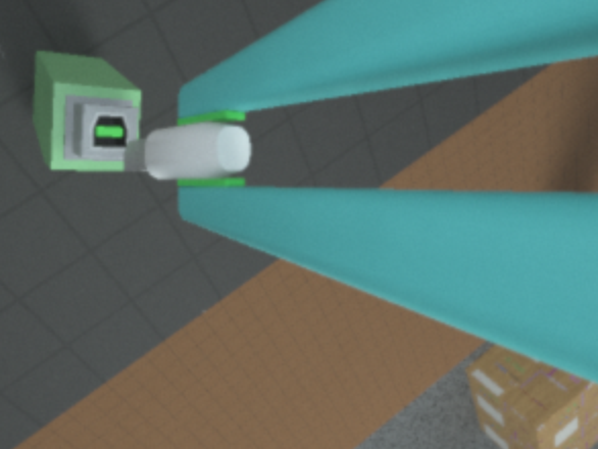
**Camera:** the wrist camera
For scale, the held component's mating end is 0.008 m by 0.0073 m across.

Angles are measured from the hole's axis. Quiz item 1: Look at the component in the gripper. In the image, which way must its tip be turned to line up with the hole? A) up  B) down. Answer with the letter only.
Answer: A

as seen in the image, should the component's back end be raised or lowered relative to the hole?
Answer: it should be lowered.

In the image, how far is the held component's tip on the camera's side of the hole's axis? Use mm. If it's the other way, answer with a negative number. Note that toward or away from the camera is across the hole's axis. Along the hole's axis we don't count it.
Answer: -6.2

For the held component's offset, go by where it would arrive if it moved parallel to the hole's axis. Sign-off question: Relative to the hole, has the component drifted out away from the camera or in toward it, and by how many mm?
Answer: Out away from the camera, 6.2 mm

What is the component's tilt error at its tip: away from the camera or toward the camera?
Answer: The tip is off by 9° toward the camera.

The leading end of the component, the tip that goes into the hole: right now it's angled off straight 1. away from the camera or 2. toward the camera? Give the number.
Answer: 2

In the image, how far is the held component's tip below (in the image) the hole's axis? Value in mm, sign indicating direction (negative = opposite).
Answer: 4.0

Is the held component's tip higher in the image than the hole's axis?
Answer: No

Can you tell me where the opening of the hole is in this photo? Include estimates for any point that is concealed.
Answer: x=110, y=131

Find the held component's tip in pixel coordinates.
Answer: x=138, y=156

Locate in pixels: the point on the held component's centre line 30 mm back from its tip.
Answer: x=212, y=150

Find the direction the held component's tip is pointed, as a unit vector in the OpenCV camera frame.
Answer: [-0.59, 0.00, 0.81]

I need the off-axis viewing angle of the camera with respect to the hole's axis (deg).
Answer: 14°

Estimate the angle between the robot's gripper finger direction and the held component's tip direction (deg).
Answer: 0°

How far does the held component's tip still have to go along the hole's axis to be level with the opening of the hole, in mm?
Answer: Can't tell exactly when looking along the axis: probably 0 to 10 mm. A side view would settle it.

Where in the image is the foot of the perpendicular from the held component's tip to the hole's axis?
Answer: x=118, y=133

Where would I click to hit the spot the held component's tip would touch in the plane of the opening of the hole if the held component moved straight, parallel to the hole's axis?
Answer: x=129, y=153

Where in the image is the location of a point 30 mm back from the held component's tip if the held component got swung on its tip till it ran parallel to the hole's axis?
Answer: x=185, y=172

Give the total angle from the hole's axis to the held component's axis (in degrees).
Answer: 14°

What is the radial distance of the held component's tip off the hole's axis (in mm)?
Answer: 7.4 mm
